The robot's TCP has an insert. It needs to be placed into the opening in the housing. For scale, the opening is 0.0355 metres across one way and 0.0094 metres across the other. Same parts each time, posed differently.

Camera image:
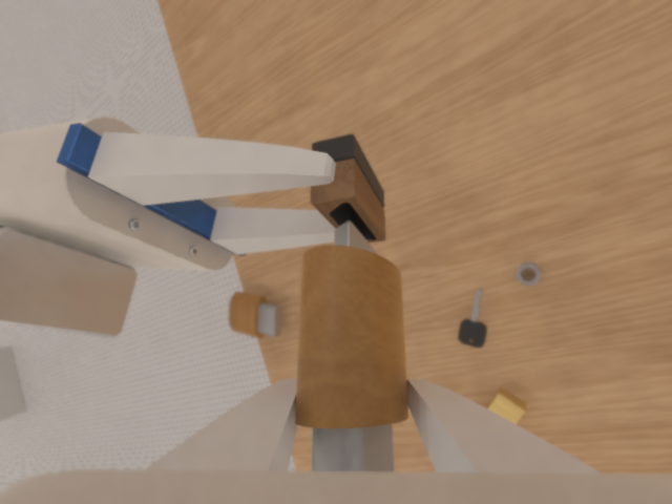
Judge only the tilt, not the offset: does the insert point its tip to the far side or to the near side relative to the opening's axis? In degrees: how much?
0 deg

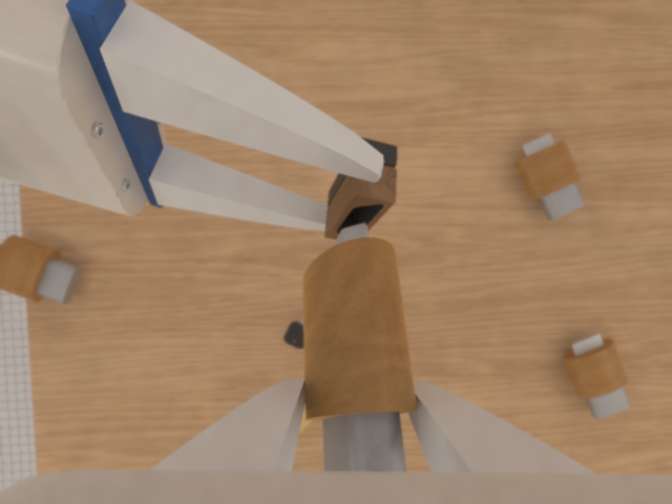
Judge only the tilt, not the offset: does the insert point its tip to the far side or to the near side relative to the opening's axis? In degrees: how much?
Far side, 5 deg

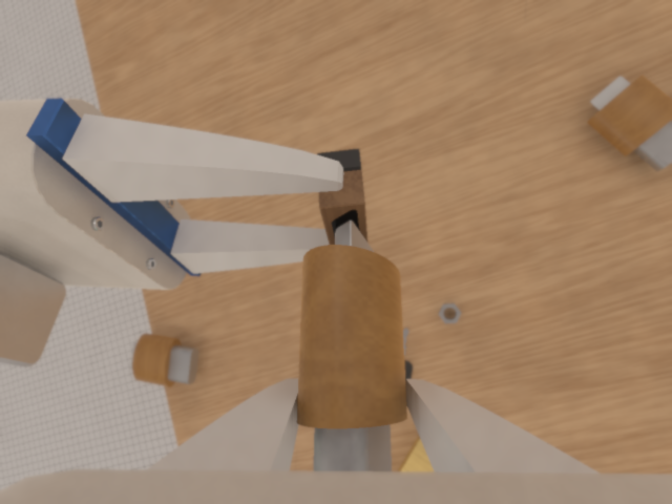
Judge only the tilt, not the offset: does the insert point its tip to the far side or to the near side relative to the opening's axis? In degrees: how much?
Near side, 7 deg

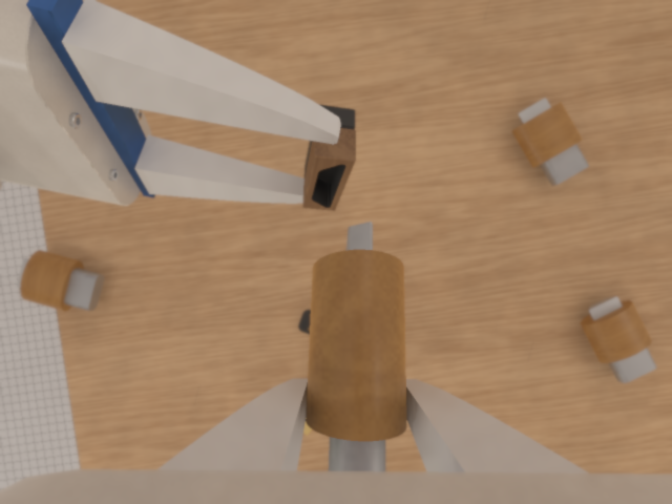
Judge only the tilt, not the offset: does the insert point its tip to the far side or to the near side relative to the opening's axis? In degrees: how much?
Near side, 5 deg
